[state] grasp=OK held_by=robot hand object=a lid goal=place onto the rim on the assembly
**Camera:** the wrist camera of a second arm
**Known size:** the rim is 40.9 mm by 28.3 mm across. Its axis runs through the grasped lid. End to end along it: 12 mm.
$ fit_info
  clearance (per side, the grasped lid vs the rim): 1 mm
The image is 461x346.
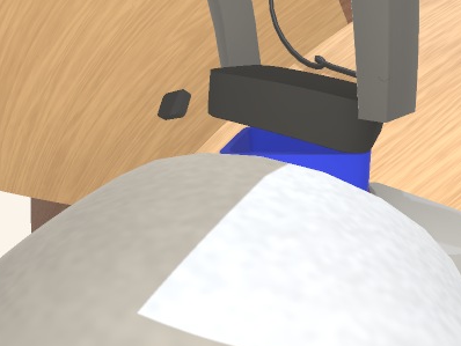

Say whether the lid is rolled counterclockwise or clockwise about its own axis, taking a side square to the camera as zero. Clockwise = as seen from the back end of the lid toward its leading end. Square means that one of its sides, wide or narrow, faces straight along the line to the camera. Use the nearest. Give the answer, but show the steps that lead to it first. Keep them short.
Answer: Across its leading end, its midline runs from (232, 102) to (376, 140)
Square to the camera, that would run from (220, 108) to (375, 131)
So it's rolled about 21° clockwise
Answer: clockwise

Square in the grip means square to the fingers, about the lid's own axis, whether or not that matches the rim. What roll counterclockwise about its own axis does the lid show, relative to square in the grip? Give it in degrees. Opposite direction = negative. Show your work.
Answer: Across its leading end, its midline runs from (232, 102) to (376, 140)
Square in the fingers, that would run from (257, 99) to (359, 148)
So it's rolled about 28° counterclockwise
Answer: 28

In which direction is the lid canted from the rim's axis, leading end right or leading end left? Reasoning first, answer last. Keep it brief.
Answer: Leading end at (298, 118)
10 mm back along its center line: (303, 85)
If it were straight, that would be at (297, 84)
The difference has a component of 6.7 px right
At about 3.51 px/mm, that's 6.7 / 3.51 = 1.9 mm
Its back end leans asin(1.9 / 10) = 11° that way, so its leading end points left
Answer: left

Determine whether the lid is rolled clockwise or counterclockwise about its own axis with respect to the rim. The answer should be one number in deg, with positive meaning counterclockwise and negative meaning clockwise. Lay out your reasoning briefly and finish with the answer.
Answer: Across its leading end, its midline runs from (232, 102) to (376, 140)
Matched to the rim, that would run from (222, 106) to (376, 133)
So it's rolled about 16° clockwise
Answer: -16

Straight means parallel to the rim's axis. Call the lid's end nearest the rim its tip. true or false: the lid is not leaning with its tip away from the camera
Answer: false

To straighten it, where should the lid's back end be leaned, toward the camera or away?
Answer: It should be leaned away from the camera.

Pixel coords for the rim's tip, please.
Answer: (297, 136)

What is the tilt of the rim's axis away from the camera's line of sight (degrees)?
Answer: 72 degrees

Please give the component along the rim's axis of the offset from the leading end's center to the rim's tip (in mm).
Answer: 5.1 mm

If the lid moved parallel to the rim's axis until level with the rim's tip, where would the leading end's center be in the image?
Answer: (298, 134)
